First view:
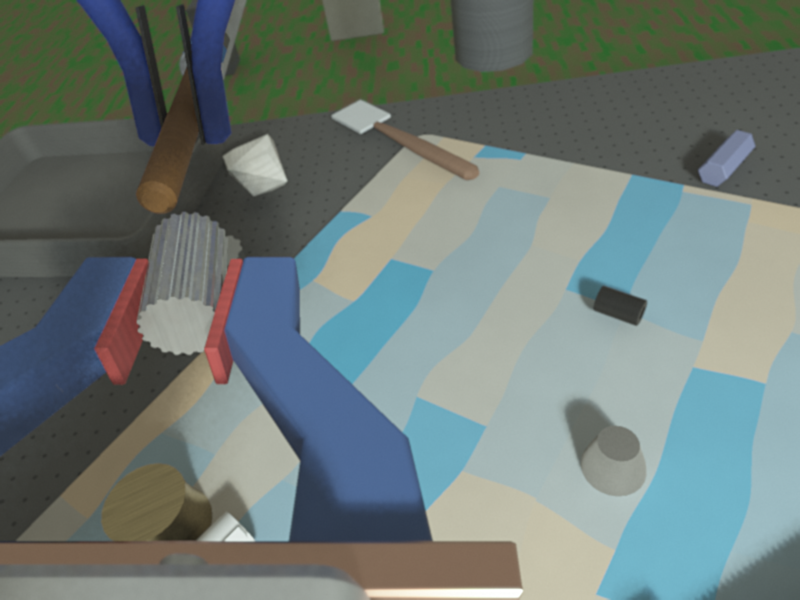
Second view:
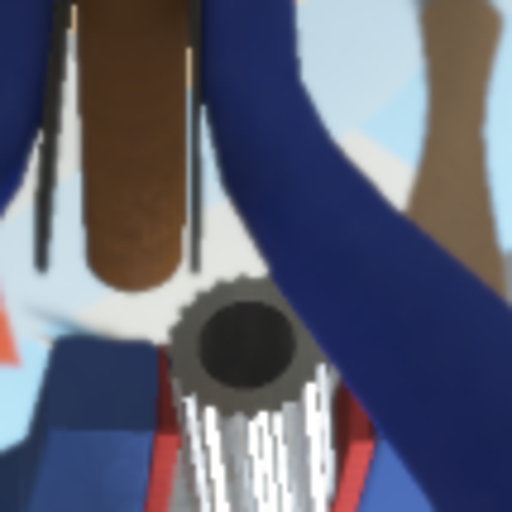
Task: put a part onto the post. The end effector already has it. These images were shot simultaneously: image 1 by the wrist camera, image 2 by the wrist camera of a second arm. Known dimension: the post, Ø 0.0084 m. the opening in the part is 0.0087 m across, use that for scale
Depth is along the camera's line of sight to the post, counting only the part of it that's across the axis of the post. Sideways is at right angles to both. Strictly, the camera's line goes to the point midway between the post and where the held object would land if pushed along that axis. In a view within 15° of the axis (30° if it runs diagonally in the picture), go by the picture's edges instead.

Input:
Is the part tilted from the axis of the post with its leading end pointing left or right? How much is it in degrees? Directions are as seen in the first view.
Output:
Left, 4.6 degrees
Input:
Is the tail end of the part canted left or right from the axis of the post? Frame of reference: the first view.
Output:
Right
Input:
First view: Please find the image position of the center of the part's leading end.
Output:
[191, 241]
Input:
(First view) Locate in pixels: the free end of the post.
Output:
[155, 201]
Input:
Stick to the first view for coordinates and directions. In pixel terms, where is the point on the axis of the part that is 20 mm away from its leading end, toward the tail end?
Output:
[183, 311]
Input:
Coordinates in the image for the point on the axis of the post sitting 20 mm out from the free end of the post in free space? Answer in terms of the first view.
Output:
[133, 262]
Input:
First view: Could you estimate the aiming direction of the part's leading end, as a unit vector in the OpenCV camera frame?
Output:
[-0.16, -0.69, 0.70]
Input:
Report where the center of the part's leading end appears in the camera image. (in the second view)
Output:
[246, 344]
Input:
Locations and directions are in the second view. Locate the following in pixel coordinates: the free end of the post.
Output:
[134, 258]
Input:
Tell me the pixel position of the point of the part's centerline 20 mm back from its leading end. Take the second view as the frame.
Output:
[259, 461]
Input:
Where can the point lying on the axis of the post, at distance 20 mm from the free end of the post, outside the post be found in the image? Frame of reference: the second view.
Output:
[136, 389]
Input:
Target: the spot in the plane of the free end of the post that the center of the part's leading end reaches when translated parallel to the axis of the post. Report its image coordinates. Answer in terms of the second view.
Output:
[251, 252]
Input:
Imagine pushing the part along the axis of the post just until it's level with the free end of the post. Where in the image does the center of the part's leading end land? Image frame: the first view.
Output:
[201, 201]
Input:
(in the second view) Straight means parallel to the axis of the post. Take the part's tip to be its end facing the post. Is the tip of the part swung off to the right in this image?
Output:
No.
